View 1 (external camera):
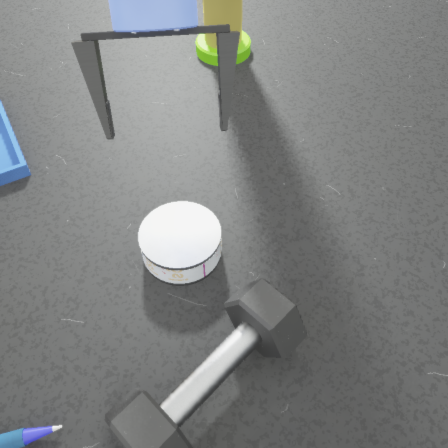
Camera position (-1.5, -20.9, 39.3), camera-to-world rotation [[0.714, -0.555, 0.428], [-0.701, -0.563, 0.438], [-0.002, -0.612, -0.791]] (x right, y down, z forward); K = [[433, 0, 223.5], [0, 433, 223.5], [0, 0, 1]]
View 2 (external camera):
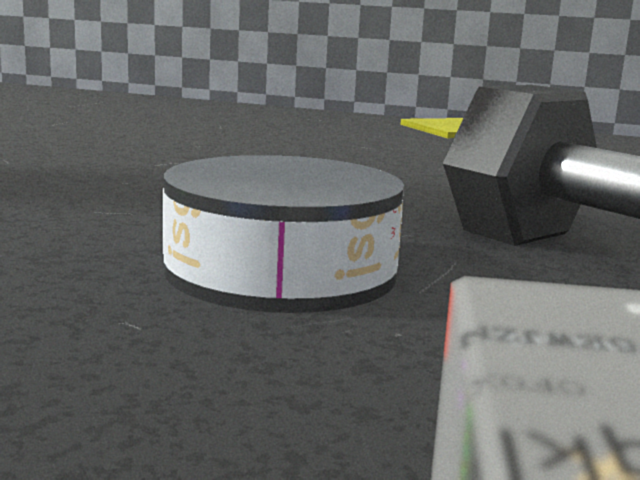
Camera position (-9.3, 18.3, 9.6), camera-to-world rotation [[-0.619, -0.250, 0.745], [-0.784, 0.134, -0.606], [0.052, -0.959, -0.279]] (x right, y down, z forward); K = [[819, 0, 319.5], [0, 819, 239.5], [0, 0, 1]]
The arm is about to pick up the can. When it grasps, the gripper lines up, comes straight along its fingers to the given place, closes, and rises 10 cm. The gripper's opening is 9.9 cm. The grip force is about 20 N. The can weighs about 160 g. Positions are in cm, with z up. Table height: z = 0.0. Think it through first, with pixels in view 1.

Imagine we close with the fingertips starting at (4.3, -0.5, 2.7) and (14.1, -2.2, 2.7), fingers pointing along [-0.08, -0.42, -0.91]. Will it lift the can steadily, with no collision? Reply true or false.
Open fingertips: (116, 306) and (205, 256)
Their height above the table: 2.7 cm
Way in: a finger hits the can at (199, 244).
Answer: false
